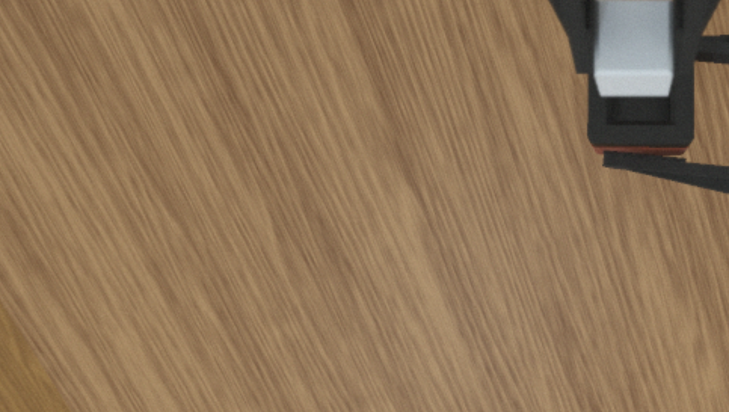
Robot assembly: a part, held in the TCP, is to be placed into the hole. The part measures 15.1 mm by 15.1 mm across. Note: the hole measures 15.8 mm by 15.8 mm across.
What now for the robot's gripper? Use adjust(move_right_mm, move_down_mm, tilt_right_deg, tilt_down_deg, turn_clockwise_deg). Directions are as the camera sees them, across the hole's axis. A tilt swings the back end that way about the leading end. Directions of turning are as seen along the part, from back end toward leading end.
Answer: adjust(1.7, 0.3, 0, 0, 0)

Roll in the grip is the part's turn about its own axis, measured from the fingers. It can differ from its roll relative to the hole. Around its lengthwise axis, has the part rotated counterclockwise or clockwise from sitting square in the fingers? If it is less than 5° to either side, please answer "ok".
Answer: ok

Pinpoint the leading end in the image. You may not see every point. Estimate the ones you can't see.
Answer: (634, 63)

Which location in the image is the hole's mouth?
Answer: (641, 90)

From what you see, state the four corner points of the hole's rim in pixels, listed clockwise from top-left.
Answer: (612, 61), (670, 62), (670, 120), (611, 119)

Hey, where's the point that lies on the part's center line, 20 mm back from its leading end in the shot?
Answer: (633, 39)

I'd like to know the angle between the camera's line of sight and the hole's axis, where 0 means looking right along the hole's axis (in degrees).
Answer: 11°

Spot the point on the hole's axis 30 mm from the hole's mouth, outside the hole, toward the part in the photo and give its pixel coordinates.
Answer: (642, 64)

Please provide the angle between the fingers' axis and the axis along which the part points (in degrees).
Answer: 10°

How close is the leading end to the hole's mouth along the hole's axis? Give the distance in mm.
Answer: Hard to tell when looking along the axis: about 13 to 33 mm. A side view would help.

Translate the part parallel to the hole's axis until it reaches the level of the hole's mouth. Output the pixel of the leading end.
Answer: (634, 89)

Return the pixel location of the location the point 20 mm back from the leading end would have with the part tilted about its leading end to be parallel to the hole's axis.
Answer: (634, 39)

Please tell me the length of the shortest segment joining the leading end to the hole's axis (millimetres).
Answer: 1.7 mm
